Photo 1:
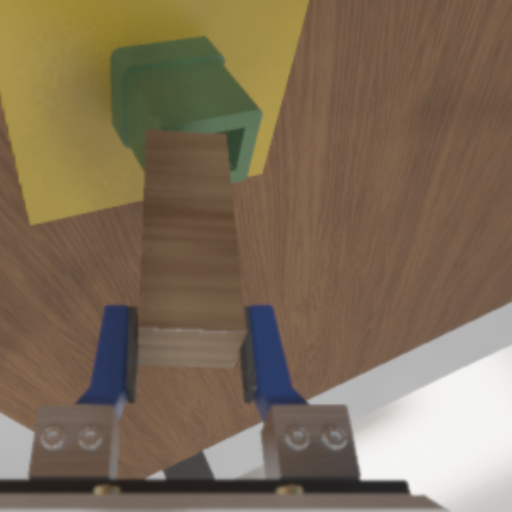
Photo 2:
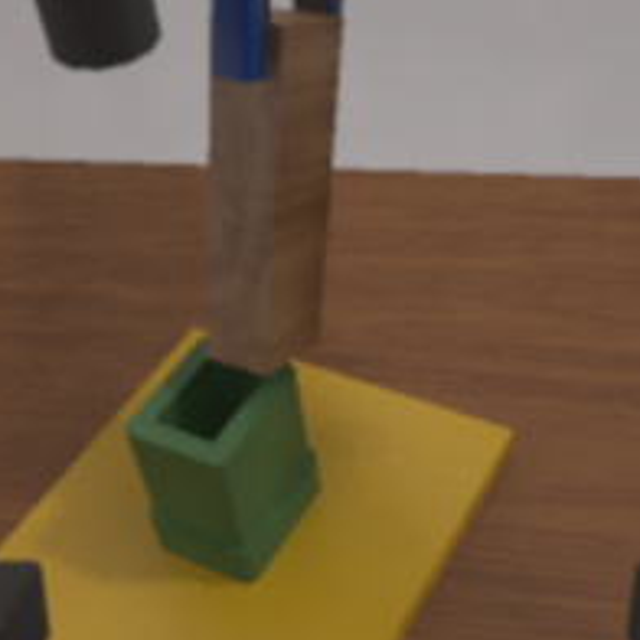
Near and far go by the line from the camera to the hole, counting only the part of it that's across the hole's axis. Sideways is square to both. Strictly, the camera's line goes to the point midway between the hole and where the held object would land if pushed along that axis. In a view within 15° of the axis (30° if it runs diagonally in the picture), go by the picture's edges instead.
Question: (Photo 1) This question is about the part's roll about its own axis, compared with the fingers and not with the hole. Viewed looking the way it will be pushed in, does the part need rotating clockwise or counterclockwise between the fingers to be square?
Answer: counterclockwise
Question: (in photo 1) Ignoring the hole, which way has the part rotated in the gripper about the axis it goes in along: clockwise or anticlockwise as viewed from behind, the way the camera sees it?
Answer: clockwise
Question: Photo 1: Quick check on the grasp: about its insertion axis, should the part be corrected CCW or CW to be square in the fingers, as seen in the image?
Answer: CCW
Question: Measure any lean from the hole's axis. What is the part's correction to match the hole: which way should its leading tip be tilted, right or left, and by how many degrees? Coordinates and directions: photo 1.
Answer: Left, 19 degrees
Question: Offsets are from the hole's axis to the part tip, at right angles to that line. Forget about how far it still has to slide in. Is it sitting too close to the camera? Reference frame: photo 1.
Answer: Yes
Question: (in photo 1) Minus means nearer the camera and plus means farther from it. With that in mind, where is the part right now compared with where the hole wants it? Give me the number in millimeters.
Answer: -15.8 mm
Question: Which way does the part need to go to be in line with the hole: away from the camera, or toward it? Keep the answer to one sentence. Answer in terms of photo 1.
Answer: It needs to go away from the camera.
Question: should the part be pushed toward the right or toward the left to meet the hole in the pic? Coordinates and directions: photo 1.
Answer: toward the right
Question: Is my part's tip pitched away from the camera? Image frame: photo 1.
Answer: Yes.
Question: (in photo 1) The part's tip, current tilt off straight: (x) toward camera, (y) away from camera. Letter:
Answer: y
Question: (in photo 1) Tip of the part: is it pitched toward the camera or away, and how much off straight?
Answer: Away, 11°
